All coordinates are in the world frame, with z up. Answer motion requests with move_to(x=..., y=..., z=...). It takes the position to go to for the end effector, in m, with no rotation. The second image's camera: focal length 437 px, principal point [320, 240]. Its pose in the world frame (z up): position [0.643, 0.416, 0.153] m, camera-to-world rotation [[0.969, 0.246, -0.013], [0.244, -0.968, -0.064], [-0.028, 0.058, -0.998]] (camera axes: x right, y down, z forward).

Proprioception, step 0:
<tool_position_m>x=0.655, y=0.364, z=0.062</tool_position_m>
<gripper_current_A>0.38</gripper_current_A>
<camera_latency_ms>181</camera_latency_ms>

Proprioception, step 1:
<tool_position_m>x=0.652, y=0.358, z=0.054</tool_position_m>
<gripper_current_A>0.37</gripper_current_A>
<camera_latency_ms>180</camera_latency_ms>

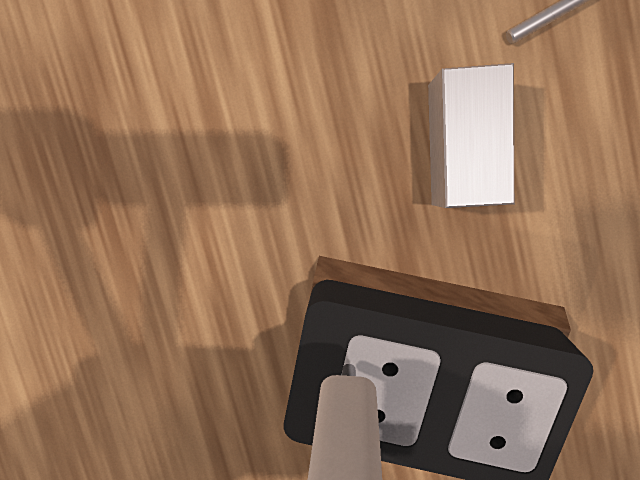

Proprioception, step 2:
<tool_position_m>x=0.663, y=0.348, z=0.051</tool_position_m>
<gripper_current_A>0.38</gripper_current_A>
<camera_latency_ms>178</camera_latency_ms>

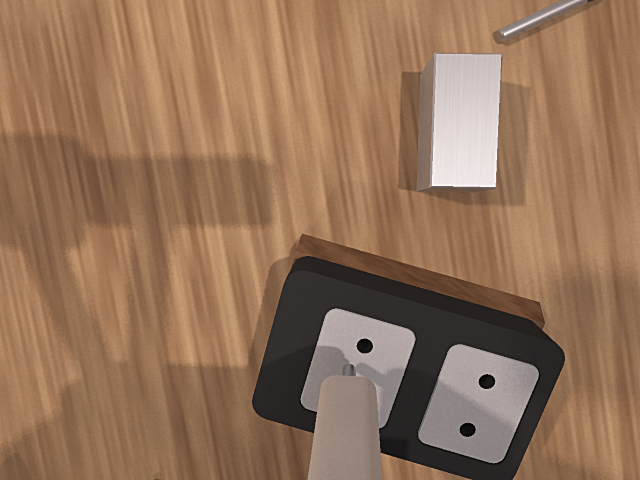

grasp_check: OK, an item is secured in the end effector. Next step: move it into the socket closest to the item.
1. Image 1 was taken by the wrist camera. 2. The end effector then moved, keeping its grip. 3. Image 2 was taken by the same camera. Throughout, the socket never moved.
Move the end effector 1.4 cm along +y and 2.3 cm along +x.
move_to(x=0.686, y=0.362, z=0.051)
